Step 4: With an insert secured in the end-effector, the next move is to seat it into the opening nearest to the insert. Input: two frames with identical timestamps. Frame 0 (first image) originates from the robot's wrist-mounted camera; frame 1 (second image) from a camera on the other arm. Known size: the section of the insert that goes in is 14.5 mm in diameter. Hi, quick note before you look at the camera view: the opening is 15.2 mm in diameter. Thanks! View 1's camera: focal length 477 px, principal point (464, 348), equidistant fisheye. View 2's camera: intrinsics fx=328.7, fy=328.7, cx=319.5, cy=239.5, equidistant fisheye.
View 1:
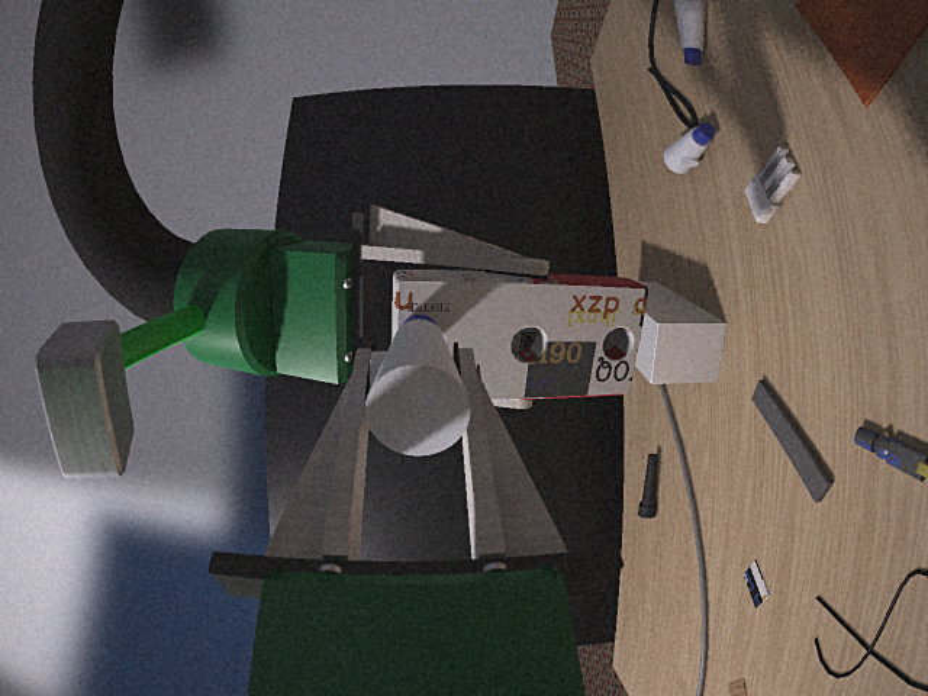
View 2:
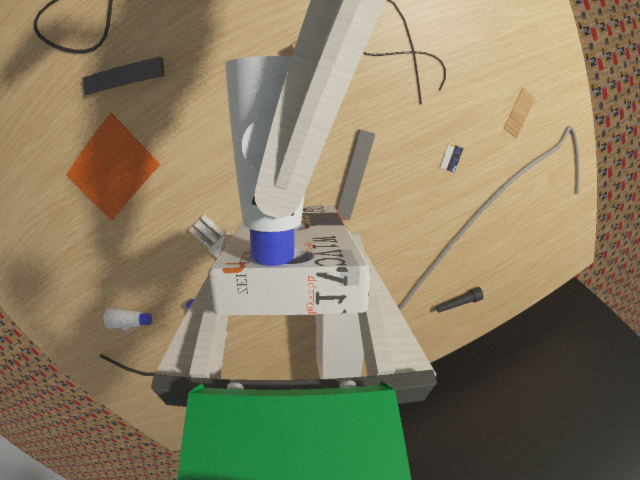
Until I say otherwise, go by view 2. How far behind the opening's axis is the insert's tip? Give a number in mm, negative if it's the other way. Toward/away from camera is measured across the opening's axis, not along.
-3
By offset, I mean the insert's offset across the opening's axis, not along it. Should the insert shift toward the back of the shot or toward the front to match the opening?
Toward the back
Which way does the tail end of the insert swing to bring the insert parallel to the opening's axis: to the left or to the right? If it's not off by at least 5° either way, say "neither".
neither
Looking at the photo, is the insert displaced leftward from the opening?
Yes
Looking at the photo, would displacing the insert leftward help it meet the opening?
No
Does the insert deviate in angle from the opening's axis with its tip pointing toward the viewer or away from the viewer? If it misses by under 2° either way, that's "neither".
Away
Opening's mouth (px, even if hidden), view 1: (426, 345)
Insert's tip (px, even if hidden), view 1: (419, 331)
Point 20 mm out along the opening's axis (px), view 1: (433, 365)
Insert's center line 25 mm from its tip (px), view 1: (418, 357)
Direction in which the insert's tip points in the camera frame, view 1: [-0.08, -0.38, 0.92]
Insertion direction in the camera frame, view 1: [-0.20, -0.35, 0.92]
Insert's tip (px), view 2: (272, 256)
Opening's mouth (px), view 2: (290, 255)
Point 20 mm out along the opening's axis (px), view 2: (289, 198)
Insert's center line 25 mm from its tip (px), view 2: (271, 182)
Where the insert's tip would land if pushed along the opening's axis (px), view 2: (272, 259)
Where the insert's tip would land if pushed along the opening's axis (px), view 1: (419, 331)
